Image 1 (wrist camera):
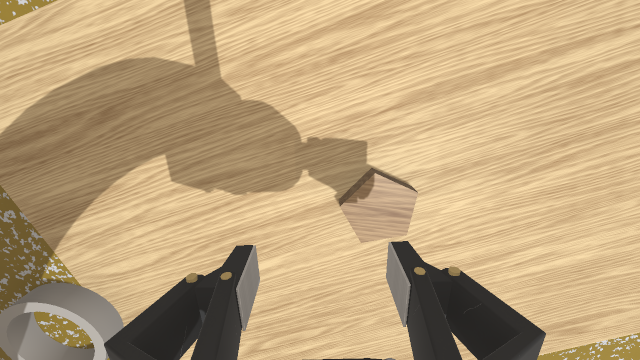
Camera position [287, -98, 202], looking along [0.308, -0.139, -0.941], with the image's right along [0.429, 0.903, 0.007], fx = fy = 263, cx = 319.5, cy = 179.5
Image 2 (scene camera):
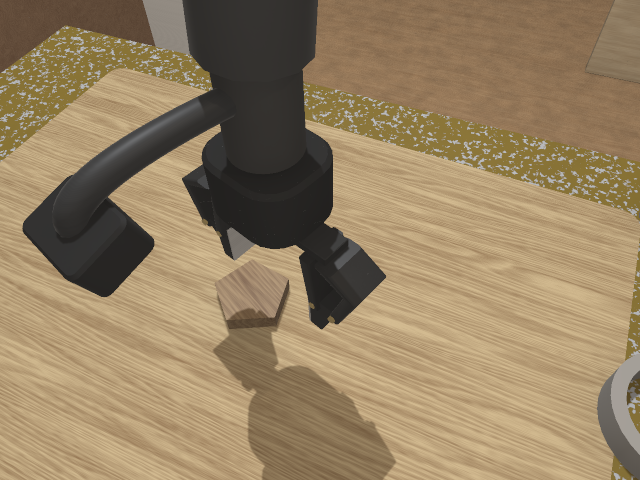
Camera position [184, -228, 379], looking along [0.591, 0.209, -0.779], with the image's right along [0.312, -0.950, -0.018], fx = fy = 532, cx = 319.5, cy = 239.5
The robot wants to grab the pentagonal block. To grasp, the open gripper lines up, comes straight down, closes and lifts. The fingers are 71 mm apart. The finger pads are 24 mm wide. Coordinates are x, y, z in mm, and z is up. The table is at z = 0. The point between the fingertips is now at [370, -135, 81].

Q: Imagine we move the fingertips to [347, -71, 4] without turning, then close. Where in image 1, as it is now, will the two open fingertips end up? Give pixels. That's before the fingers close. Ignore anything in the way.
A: [336, 146] and [429, 144]

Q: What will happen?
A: The fingers miss it, and close on air.

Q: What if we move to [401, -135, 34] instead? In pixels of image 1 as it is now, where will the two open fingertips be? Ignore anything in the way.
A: [291, 253] and [385, 251]

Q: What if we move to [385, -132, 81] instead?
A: [274, 281] and [400, 278]

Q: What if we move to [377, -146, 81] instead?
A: [247, 279] and [372, 275]

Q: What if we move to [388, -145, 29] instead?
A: [272, 241] and [365, 239]

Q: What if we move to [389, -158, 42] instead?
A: [255, 260] and [353, 257]

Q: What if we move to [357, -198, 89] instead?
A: [139, 297] and [271, 294]

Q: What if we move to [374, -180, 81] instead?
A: [193, 295] and [316, 292]

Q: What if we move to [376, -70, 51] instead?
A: [362, 202] and [474, 200]
